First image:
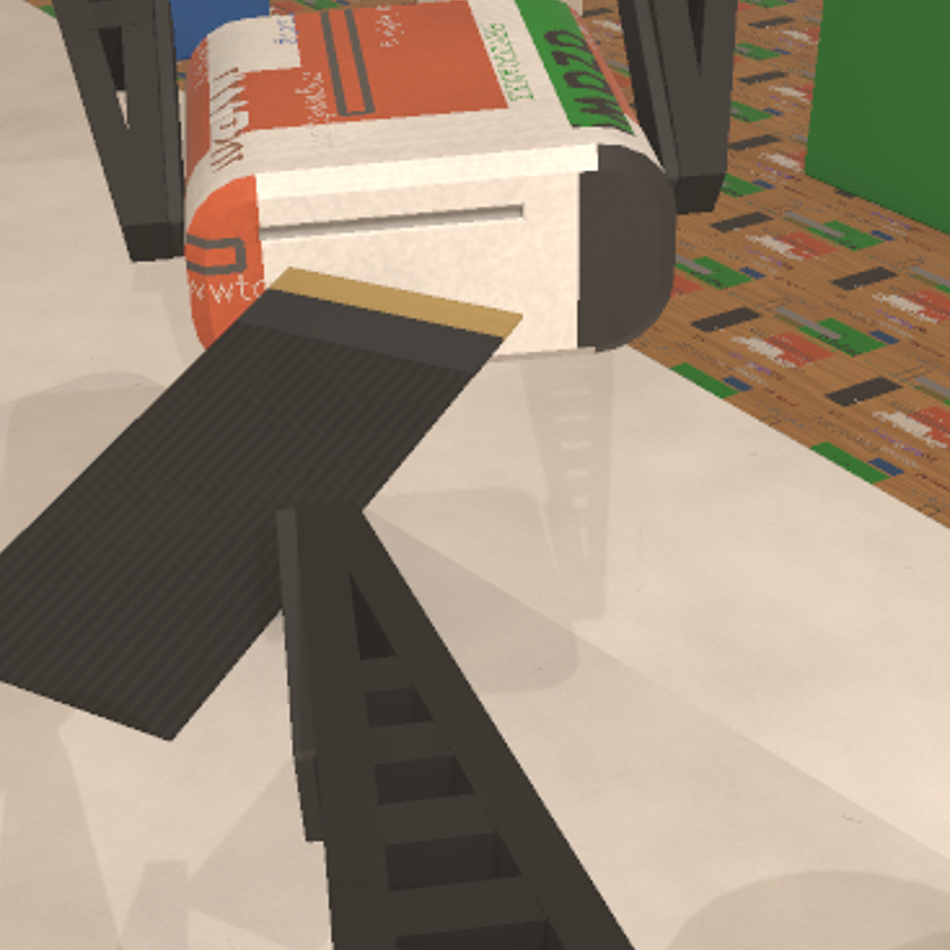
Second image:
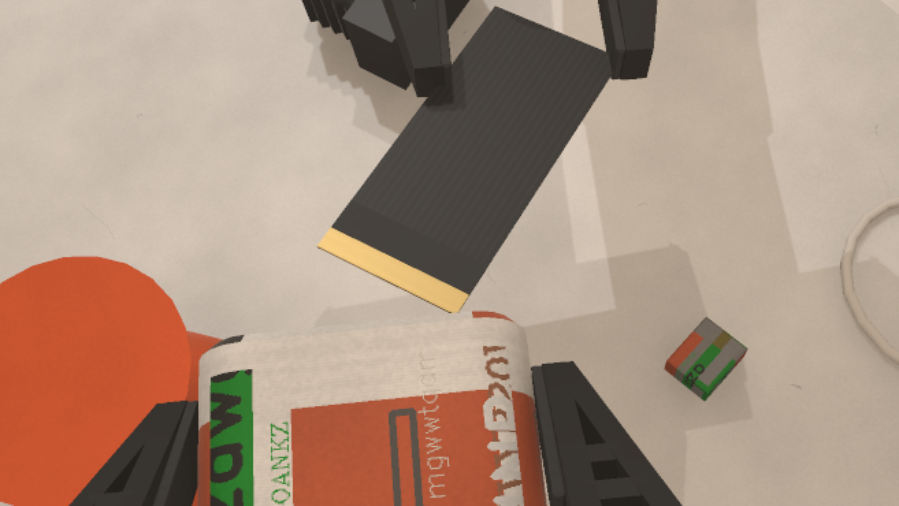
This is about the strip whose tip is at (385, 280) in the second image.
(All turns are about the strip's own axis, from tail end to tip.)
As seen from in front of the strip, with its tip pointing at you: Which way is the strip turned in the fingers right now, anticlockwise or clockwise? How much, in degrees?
clockwise, 2°
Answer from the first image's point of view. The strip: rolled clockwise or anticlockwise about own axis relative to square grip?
anticlockwise
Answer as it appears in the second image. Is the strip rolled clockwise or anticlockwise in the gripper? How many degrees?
clockwise, 2°
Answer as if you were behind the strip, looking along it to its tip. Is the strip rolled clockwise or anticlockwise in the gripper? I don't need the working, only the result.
anticlockwise
